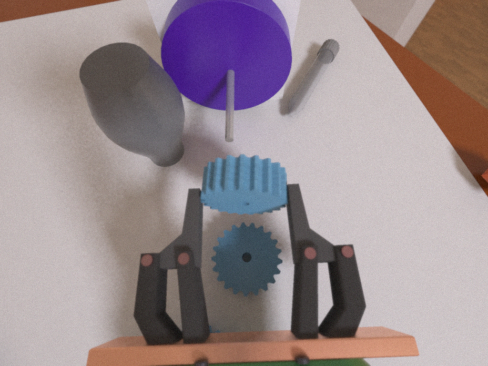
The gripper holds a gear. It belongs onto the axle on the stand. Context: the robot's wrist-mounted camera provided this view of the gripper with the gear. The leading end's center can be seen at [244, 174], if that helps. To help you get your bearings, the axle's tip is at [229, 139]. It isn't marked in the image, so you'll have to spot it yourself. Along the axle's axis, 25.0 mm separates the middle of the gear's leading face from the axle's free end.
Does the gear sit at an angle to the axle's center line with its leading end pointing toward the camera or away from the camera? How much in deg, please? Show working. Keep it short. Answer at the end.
If it were straight, the gear would be seen about 66° from end-on
It's seen about 66° from end-on
Its tail end leans 66 - 66 = 0°
=> 0 degrees
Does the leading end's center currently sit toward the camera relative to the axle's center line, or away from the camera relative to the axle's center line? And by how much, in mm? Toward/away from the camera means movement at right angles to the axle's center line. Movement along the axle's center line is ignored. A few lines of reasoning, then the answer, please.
Leading end at [244, 174], axle at [229, 139]
Gap along the axis ≈ 25.0 mm
Pushed straight on, it lands at [244, 132]
Its miss has a component of 7.9 px toward the camera
Scale that way ≈ 1.0 px/mm
Offset = 7.9 / 1.0 = 7.9 mm
=> Toward, 7.9 mm
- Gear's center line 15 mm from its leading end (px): [243, 202]
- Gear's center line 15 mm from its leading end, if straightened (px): [245, 202]
